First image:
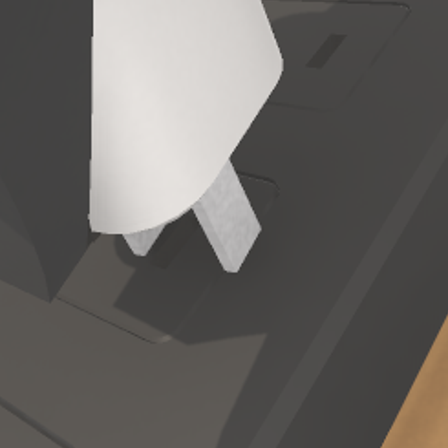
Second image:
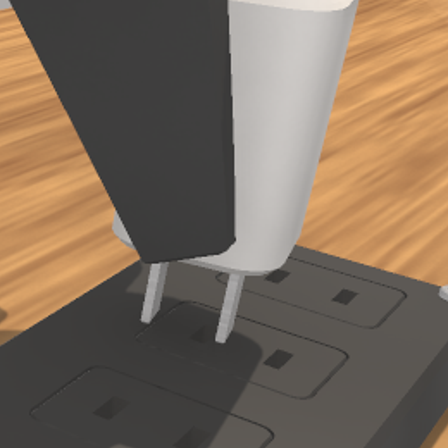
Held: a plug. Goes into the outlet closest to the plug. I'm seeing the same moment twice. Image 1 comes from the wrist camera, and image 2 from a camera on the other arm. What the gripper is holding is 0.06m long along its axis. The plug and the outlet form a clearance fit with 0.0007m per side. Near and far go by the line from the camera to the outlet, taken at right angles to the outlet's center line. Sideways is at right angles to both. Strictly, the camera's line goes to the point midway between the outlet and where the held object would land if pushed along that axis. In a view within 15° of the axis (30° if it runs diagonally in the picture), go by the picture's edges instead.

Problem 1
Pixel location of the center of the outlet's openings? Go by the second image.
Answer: (241, 346)

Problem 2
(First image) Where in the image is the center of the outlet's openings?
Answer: (139, 229)

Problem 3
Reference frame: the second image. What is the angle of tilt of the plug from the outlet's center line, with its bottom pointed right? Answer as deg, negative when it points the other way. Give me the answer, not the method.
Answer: +1

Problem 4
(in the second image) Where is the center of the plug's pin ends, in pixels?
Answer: (186, 326)

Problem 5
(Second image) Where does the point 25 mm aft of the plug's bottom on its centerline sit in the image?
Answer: (214, 191)

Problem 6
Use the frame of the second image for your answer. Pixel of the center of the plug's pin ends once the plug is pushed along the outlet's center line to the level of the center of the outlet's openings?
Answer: (185, 328)

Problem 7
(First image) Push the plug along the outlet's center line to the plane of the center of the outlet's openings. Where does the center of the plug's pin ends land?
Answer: (198, 245)

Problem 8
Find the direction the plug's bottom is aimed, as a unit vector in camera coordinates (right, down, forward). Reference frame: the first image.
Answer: [0.34, 0.77, 0.55]

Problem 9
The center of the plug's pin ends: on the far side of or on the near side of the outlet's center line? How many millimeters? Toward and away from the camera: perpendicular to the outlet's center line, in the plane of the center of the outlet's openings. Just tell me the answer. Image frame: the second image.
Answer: 2.4 mm to the far side

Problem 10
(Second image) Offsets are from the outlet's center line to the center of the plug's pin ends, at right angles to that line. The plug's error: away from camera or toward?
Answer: Away from the camera.

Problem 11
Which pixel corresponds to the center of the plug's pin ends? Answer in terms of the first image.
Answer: (197, 244)

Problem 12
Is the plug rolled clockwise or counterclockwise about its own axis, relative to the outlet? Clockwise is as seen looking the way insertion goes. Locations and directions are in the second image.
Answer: Counterclockwise

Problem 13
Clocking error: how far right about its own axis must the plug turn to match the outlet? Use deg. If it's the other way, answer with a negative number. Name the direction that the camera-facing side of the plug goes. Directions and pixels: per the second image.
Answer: -9

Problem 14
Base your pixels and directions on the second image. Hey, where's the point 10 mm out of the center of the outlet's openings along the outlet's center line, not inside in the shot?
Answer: (254, 292)

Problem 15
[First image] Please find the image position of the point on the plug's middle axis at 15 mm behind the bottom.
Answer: (145, 147)

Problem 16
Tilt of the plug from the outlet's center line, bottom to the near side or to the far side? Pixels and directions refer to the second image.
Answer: Far side

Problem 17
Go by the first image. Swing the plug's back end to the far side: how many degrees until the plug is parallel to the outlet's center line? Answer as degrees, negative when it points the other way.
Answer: -1
